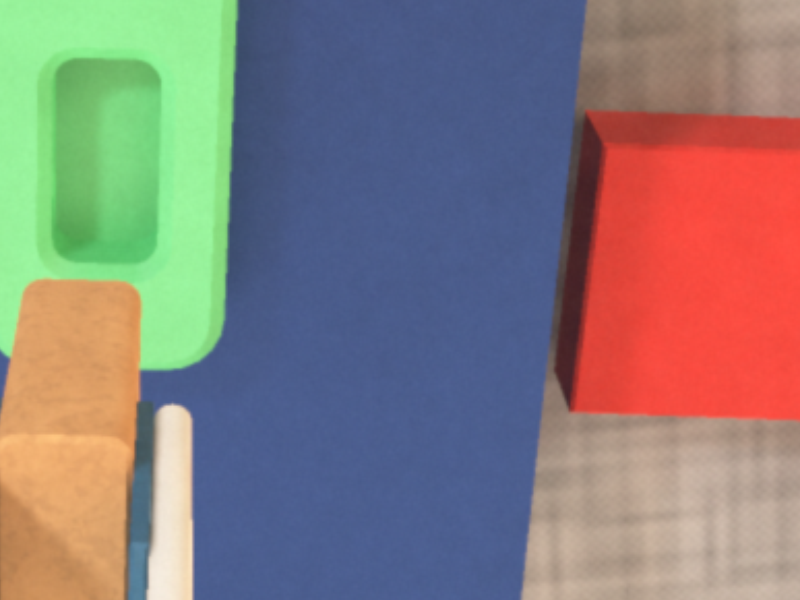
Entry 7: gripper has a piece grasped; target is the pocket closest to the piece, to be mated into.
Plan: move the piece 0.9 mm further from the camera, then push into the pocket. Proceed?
Yes. It's already straight, so go ahead.
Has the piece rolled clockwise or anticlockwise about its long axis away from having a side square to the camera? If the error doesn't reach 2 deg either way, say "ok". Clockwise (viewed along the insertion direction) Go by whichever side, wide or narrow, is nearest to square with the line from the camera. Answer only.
anticlockwise
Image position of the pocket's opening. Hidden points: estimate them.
(105, 168)
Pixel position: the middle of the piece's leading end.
(80, 398)
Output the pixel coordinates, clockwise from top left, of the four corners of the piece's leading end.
(27, 281), (136, 284), (131, 509), (27, 506)
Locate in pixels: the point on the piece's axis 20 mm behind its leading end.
(69, 498)
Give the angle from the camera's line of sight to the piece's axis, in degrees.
26
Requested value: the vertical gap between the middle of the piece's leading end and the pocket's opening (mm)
67.3
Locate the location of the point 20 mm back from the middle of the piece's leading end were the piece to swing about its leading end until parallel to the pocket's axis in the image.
(70, 498)
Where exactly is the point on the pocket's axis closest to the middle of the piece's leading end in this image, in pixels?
(80, 406)
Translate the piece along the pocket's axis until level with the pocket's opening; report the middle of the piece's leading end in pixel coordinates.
(105, 161)
